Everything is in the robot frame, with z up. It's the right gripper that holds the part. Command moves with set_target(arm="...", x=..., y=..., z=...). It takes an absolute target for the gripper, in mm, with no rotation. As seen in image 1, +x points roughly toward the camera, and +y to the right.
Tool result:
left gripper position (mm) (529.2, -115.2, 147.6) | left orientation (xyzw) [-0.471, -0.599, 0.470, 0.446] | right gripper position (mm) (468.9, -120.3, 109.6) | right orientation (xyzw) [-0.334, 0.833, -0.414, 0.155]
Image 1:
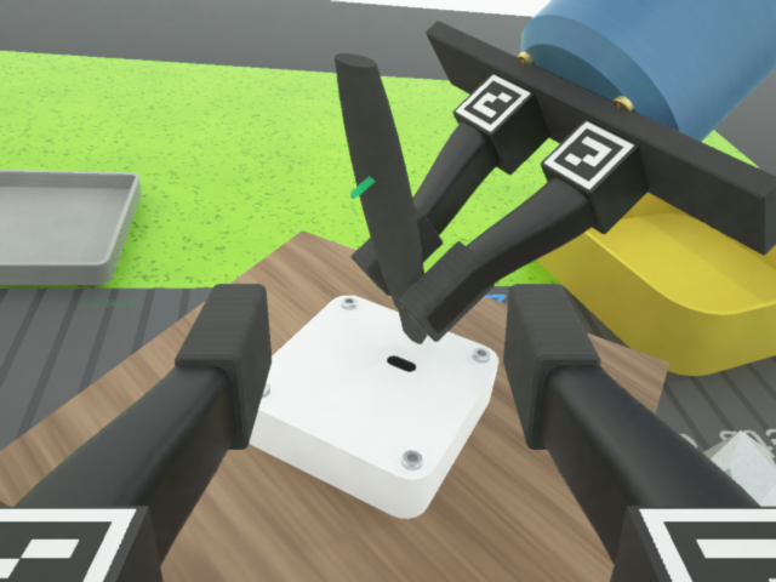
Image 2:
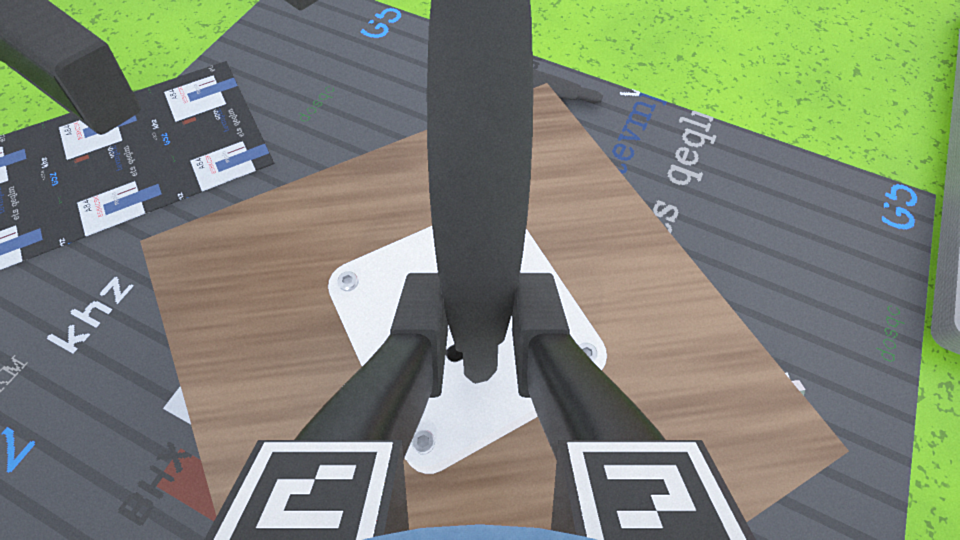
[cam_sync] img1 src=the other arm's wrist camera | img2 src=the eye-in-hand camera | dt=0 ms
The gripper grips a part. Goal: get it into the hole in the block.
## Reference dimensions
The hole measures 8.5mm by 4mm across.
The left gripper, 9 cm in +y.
set_target(arm="left", x=529.2, y=-25.2, z=147.6)
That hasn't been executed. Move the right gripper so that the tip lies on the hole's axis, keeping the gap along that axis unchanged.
set_target(arm="right", x=477.5, y=-123.2, z=109.6)
